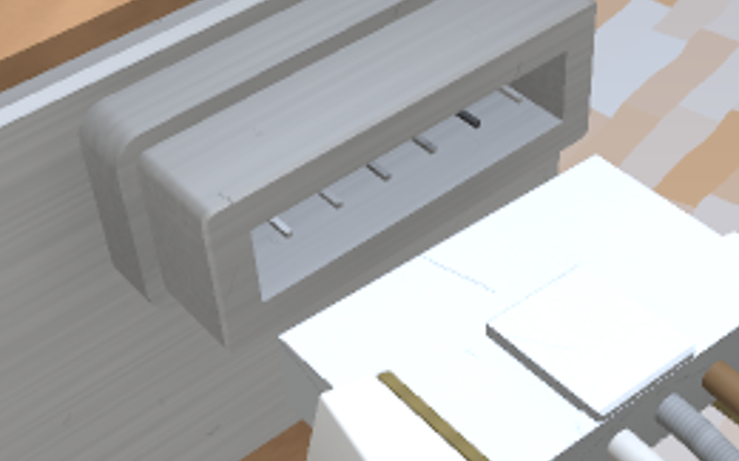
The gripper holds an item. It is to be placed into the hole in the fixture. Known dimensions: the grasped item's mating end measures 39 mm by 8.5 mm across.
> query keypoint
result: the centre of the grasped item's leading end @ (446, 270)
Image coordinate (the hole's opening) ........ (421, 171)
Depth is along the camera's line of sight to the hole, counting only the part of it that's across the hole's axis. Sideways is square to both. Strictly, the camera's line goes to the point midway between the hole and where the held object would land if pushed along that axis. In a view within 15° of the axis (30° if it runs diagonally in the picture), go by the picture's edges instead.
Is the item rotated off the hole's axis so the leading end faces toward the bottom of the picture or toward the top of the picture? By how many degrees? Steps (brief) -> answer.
Leading end at (446, 270)
20 mm back along its center line: (599, 391)
If it were straight, that would be at (599, 391)
The difference has a component of 0.0 px toward the bottom of the picture
At about 11.59 px/mm, that's 0.0 / 11.59 = 0.0 mm
Its tail end leans asin(0.0 / 20) = 0° that way
Answer: 0°
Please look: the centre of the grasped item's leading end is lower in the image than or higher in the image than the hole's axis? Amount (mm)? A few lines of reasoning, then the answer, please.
Leading end at (446, 270), hole at (421, 171)
Gap along the axis ≈ 9.1 mm
Pushed straight in, it lands at (385, 222)
Its miss has a component of 62.2 px toward the bottom of the picture
Scale that way ≈ 10.15 px/mm
Offset = 62.2 / 10.15 = 6.1 mm
Answer: 6.1 mm lower
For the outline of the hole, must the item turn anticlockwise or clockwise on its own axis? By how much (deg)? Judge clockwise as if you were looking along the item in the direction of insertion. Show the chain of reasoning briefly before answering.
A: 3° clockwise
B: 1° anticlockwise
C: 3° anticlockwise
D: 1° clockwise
Across its leading end, its midline runs from (280, 368) to (589, 185)
Matched to the hole, that would run from (280, 375) to (590, 178)
So it's rolled about 3° clockwise
Answer: C
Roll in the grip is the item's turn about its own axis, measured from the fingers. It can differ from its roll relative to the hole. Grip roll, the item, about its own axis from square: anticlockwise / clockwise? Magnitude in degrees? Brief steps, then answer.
Across its leading end, its midline runs from (280, 368) to (589, 185)
Square in the fingers, that would run from (282, 326) to (581, 224)
So it's rolled about 14° anticlockwise
Answer: 14° anticlockwise
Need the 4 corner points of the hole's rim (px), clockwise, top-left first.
(250, 231), (566, 50), (562, 121), (262, 302)
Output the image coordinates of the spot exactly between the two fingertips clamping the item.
(538, 364)
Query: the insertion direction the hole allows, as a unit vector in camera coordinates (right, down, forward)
[-0.64, -0.51, 0.57]
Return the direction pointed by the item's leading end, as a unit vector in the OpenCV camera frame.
[-0.64, -0.51, 0.57]
